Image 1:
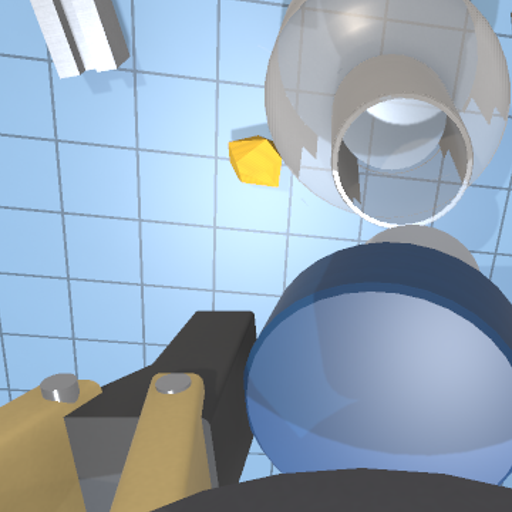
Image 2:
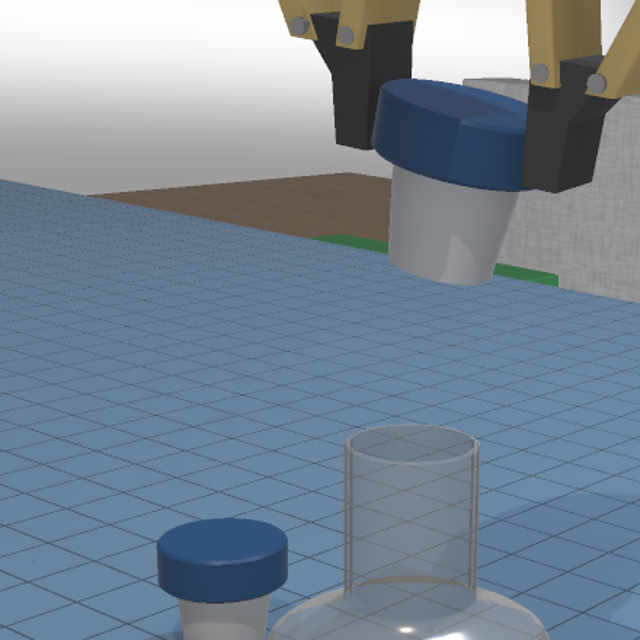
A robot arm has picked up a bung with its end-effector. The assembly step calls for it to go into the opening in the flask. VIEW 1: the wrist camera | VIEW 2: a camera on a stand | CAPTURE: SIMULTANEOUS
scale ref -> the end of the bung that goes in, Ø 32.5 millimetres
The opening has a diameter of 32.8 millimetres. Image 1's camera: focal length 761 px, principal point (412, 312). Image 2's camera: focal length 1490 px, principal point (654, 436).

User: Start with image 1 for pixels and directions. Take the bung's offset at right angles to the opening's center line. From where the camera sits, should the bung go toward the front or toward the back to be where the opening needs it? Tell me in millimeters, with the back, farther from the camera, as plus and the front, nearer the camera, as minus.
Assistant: -10 mm
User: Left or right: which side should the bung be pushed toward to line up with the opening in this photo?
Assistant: right
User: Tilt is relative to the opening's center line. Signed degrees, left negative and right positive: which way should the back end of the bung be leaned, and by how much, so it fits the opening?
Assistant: +11°
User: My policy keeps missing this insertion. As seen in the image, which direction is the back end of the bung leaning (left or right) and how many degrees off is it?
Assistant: Left, 11 degrees
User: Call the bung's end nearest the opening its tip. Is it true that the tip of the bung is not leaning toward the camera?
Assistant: Yes
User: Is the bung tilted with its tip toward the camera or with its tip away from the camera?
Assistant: It's tilted 3° with its tip away from the camera.
